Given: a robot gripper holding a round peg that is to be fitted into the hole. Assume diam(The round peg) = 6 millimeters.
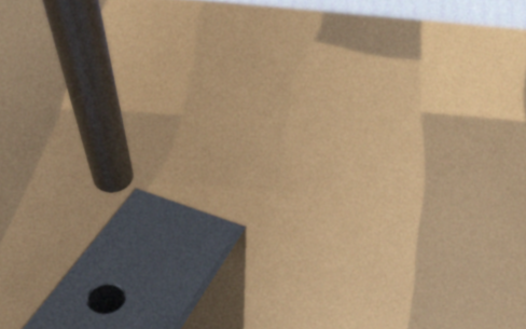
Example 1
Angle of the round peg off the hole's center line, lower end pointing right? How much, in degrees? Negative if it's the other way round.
3
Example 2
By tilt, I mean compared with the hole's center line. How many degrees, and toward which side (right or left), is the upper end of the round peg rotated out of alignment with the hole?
3° to the left
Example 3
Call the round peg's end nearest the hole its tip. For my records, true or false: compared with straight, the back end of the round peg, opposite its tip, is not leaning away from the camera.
True
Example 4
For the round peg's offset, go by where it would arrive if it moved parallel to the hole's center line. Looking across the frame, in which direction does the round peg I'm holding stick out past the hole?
To the right.
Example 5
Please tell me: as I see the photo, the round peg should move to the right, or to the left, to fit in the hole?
To the left
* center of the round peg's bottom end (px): (113, 177)
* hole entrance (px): (106, 297)
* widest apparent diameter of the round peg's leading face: 41 px
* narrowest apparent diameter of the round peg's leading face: 33 px
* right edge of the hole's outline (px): (124, 294)
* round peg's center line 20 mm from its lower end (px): (90, 81)
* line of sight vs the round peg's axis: 37 degrees
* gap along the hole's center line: 2.72 cm
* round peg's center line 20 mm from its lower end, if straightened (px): (95, 60)
